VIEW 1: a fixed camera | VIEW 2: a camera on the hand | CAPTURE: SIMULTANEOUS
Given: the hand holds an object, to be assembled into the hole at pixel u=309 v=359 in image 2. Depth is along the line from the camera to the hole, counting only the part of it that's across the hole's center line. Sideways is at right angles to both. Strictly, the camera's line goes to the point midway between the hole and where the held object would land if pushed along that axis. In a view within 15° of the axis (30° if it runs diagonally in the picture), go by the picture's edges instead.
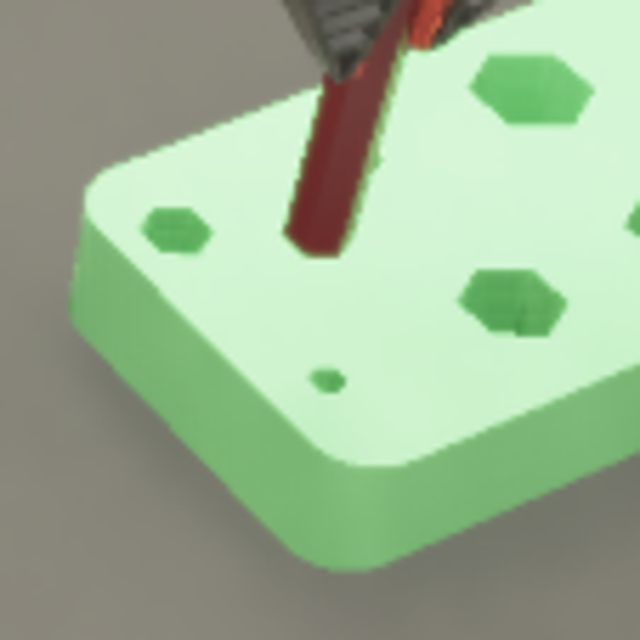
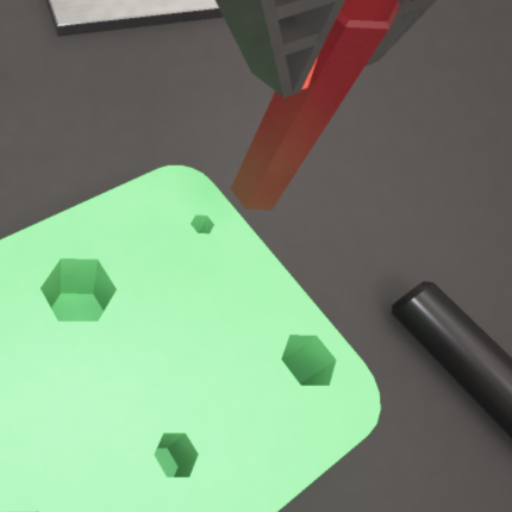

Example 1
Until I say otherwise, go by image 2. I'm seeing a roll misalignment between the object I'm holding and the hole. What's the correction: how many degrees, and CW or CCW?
3° CCW

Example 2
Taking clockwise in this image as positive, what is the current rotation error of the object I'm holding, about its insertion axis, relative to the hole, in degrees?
+3°

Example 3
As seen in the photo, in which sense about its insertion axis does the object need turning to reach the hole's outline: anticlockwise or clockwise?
anticlockwise

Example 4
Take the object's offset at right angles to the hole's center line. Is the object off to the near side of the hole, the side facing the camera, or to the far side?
far

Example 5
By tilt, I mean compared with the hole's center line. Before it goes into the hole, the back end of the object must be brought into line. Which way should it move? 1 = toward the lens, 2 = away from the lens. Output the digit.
2

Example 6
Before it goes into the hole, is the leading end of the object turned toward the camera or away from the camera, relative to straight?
away

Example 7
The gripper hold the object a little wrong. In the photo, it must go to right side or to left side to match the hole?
Right side

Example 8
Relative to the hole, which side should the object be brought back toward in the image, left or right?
Right

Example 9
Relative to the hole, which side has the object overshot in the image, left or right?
Left
